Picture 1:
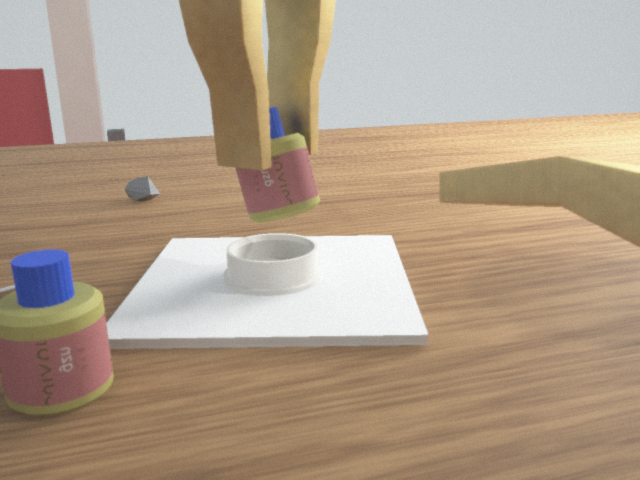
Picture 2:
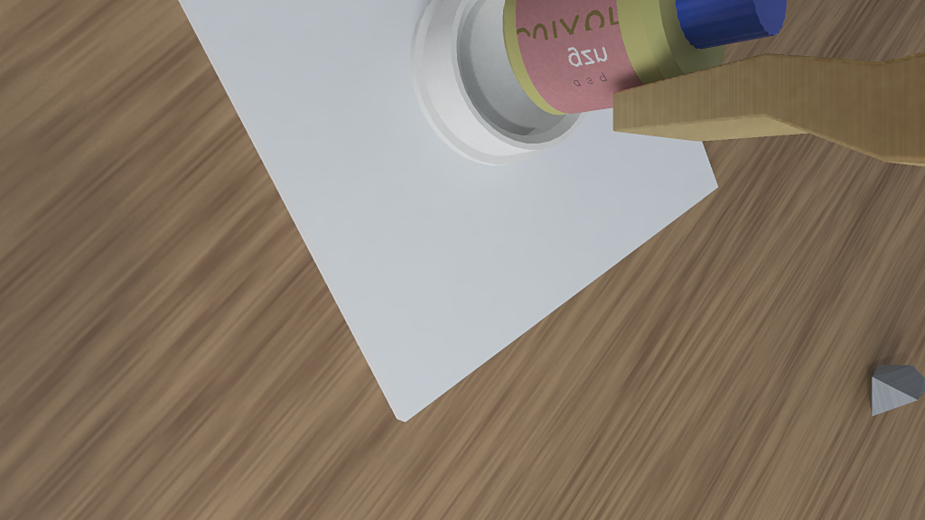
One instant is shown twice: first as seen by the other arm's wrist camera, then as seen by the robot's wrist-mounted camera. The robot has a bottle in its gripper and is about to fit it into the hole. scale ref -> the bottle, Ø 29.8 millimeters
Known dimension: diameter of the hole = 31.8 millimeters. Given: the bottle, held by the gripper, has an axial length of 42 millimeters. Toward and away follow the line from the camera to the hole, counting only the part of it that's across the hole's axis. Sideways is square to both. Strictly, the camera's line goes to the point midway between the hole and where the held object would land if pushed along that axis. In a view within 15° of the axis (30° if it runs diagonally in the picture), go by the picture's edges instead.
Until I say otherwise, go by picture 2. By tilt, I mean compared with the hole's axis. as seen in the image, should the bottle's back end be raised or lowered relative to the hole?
it should be raised.
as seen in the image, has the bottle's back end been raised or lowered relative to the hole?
it's been lowered.
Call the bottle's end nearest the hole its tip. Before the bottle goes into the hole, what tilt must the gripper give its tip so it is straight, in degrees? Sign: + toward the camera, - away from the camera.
-14°
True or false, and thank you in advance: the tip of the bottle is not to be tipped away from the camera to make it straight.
False
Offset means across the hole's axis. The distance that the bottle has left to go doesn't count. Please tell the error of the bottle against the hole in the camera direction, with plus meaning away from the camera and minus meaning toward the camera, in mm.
-6.8 mm
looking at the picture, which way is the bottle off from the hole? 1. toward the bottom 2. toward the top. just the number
2
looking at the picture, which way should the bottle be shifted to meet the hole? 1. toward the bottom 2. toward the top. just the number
1
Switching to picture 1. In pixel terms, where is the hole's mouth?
(272, 246)
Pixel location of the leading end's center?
(286, 214)
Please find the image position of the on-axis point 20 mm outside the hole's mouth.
(270, 200)
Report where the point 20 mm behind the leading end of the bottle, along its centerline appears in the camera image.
(273, 166)
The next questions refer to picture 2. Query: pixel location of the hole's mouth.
(528, 59)
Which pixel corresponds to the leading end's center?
(545, 37)
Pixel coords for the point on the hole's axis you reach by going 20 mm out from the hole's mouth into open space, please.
(591, 36)
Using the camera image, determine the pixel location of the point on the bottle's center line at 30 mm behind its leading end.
(693, 3)
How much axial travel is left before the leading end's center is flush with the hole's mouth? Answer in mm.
15.1 mm
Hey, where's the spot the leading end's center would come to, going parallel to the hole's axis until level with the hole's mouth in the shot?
(499, 55)
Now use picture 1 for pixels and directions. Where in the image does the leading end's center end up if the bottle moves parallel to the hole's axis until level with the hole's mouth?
(287, 249)
